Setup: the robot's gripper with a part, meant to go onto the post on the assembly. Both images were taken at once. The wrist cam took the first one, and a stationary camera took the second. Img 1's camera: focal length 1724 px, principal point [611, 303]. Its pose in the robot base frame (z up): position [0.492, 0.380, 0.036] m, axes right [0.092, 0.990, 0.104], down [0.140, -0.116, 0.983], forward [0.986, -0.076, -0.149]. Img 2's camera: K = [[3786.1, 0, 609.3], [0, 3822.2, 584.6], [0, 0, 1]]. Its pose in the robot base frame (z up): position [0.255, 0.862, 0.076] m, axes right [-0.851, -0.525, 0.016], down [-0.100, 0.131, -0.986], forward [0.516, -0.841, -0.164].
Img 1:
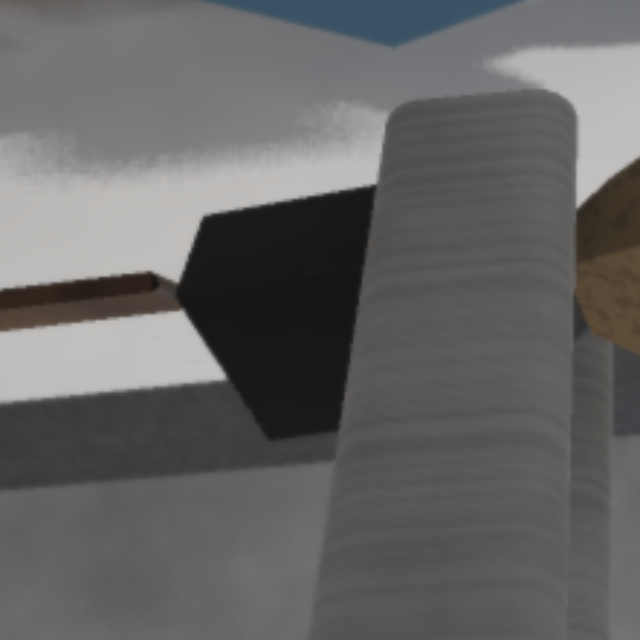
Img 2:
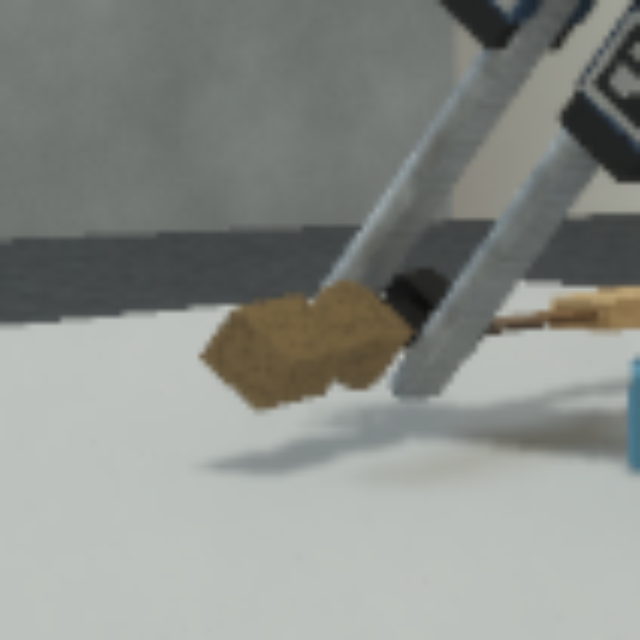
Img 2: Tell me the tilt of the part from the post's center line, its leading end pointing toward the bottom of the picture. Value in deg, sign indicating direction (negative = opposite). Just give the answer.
-2.4
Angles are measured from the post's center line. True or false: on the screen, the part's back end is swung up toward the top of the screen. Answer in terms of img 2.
False
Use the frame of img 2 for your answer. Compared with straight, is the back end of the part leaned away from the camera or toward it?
Toward the camera
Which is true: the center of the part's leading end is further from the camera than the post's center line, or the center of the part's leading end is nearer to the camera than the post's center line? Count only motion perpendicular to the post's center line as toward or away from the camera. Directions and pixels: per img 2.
nearer
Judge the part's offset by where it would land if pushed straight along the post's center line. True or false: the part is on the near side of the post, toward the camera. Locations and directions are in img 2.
True
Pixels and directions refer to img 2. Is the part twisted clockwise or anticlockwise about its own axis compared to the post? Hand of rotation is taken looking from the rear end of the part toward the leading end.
clockwise
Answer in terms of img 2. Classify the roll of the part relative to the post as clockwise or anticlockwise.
clockwise
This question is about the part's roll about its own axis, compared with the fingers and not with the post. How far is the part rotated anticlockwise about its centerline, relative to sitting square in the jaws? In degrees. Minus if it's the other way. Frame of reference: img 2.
+0.5
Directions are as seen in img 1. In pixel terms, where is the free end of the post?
[177, 290]
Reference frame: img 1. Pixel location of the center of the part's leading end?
[235, 330]
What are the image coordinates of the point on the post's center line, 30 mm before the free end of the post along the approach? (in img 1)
[620, 237]
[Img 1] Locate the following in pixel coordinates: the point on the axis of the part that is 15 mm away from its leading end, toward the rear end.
[446, 296]
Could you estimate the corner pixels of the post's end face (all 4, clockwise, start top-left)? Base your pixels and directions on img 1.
[155, 270], [197, 288], [198, 308], [157, 291]
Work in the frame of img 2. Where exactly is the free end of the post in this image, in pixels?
[459, 330]
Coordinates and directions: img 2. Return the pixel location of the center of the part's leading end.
[450, 312]
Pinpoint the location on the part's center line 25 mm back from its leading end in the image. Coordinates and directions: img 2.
[386, 327]
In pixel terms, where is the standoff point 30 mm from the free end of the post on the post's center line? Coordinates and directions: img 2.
[353, 345]
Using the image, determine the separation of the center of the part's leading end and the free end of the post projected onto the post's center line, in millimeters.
4
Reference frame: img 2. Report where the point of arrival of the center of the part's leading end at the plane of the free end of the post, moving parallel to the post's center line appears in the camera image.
[463, 310]
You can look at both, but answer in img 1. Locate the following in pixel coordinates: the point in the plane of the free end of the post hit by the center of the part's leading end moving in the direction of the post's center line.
[177, 337]
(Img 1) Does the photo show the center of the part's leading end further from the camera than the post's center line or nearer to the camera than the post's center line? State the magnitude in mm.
1 mm nearer
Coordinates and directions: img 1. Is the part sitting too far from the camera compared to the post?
No
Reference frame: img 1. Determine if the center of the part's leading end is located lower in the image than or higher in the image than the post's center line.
lower
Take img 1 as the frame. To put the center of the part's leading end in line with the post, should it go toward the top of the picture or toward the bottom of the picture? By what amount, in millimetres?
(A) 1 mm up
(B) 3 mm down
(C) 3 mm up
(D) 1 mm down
C
